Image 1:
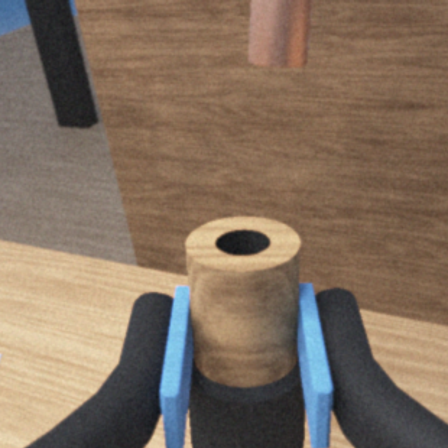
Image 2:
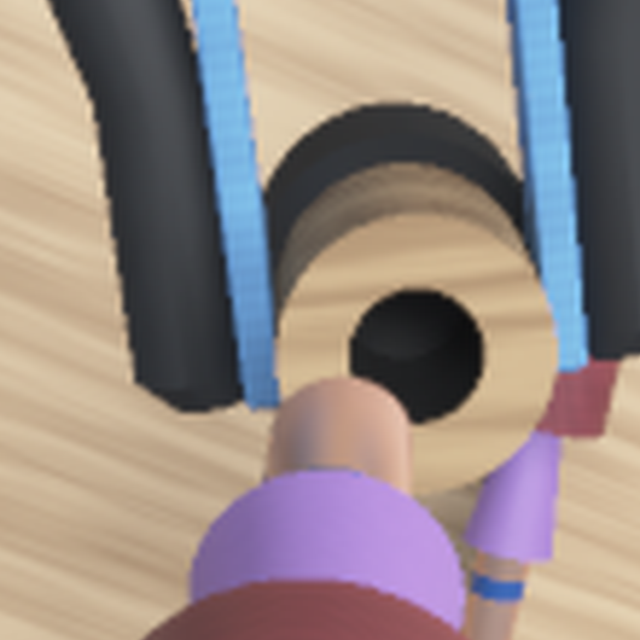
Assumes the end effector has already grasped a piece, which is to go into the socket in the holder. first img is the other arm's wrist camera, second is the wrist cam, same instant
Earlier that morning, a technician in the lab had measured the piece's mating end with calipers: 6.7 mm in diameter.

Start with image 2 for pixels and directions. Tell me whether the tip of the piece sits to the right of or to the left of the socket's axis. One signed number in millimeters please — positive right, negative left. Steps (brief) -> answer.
Tip at [340, 442], socket at [416, 356]
Gap along the axis ≈ 23.4 mm
Pushed straight in, it lands at [331, 341]
Its miss has a component of 85.3 px left
Scale that way ≈ 18.54 px/mm
Offset = 85.3 / 18.54 = 4.6 mm
Final answer: -4.6

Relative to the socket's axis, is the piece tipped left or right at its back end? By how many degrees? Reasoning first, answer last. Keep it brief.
Tip at [340, 442]
20 mm back along its center line: [323, 623]
If it were straight, that would be at [351, 557]
The difference has a component of 27.2 px left
At about 24.66 px/mm, that's 27.2 / 24.66 = 1.1 mm
Its back end leans asin(1.1 / 20) = 3° that way, so its tip points right
Final answer: left, 3°

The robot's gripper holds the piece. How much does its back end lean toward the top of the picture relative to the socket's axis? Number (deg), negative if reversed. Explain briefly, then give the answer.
Tip at [340, 442]
20 mm back along its center line: [323, 623]
If it were straight, that would be at [351, 557]
The difference has a component of 67.2 px toward the bottom of the picture
At about 23.77 px/mm, that's 67.2 / 23.77 = 2.8 mm
Its back end leans asin(2.8 / 20) = 8° that way, so its tip points toward the top of the picture
Final answer: -8

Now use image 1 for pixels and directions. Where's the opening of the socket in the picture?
[242, 242]

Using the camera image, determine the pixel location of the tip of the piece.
[277, 63]

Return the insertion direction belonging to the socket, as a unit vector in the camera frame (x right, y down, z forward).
[0.03, 0.81, 0.58]

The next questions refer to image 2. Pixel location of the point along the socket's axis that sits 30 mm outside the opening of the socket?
[447, 494]

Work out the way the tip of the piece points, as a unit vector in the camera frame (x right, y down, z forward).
[0.06, -0.48, 0.87]

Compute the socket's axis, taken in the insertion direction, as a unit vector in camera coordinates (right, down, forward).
[0.01, -0.35, 0.93]

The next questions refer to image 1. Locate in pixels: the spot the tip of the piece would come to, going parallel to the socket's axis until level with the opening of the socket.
[276, 246]

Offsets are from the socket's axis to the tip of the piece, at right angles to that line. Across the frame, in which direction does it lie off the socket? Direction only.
right

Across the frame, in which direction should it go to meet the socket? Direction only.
left

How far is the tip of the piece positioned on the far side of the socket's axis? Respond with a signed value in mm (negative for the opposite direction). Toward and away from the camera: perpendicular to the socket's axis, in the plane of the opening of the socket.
-1.3

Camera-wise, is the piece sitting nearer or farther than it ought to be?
nearer

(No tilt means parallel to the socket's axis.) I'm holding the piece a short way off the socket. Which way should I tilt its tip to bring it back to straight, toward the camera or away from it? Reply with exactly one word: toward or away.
away

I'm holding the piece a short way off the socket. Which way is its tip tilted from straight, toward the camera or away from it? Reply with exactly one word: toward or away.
toward
